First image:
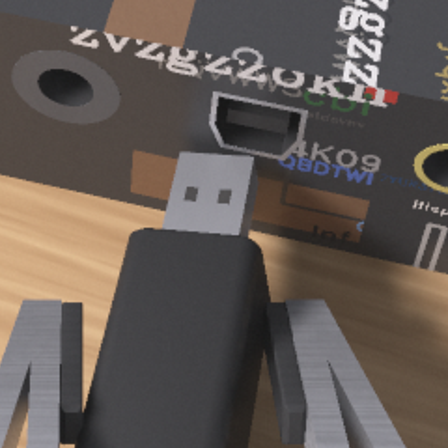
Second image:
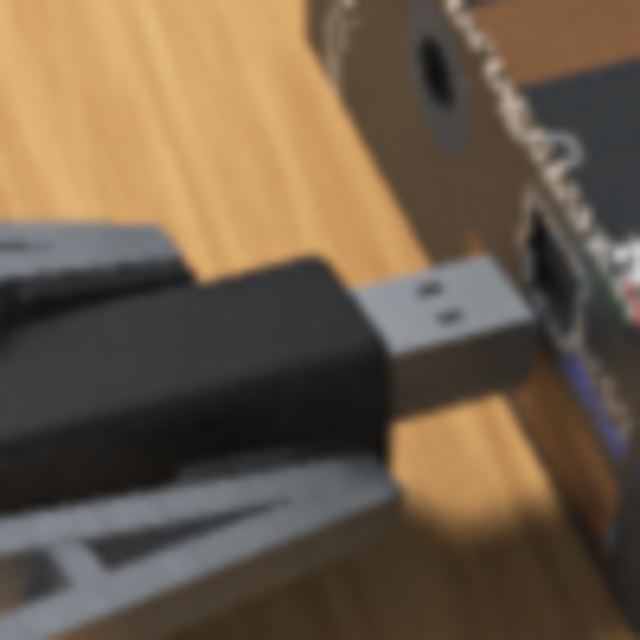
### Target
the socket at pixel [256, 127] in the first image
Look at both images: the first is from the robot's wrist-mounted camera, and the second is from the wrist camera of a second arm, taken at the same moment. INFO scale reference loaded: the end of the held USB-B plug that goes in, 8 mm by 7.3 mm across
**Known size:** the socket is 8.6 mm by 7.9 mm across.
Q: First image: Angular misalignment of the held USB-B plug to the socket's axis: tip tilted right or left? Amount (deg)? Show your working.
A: Tip at [221, 174]
30 mm back along its center line: [167, 428]
If it were straight, that would be at [163, 433]
The difference has a component of 3.4 px right
At about 10.81 px/mm, that's 3.4 / 10.81 = 0.3 mm
Its tail end leans asin(0.3 / 30) = 1° that way, so its tip points left
Answer: Left, 1 degree

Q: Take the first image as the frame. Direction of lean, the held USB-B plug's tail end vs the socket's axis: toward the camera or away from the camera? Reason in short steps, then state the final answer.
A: Tip at [221, 174]
30 mm back along its center line: [167, 428]
If it were straight, that would be at [163, 433]
The difference has a component of 5.5 px toward the camera
At about 4.85 px/mm, that's 5.5 / 4.85 = 1.1 mm
Its tail end leans asin(1.1 / 30) = 2° that way, so its tip points away from the camera
Answer: Toward

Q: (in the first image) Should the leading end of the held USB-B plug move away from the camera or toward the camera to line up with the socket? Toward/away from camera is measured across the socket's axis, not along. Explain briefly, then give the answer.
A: The first image: tip at [221, 174], socket at [256, 127]
The second image: tip at [512, 326], socket at [552, 275]
Let g be the gap along the axis, d the offset away from the first image's camera, and s the offset to the right in the first image
s ≈ -2.5 mm
In the first image it looks 5.7 mm out along the axis: 0.8 g + 0.6 d + 0.01 s = 5.7
In the second image it looks 2.8 mm across the axis (down is positive): 0.59 d + 0.8 s = 2.8
Solving: g = 1.1 mm, d = 8.1 mm
Answer: Toward

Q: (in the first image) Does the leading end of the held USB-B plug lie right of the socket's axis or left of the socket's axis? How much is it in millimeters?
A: Left, 2.5 mm

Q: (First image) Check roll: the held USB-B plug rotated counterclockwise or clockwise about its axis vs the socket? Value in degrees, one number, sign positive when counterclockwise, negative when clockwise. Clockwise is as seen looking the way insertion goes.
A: 12

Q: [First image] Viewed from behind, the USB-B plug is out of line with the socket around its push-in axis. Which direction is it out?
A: Counterclockwise
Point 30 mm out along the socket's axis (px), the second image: [139, 387]
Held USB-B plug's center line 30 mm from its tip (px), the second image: [112, 430]
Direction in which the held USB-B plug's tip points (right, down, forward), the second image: [0.90, -0.24, 0.36]
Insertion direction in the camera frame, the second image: [0.91, -0.26, 0.33]
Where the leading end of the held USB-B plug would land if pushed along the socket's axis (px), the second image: [526, 322]
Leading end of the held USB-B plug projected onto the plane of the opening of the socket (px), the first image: [223, 166]

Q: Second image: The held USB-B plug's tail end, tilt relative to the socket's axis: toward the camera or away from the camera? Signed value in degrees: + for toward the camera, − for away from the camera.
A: 2

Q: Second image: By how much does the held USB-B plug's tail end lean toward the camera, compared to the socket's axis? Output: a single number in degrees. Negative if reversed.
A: 2
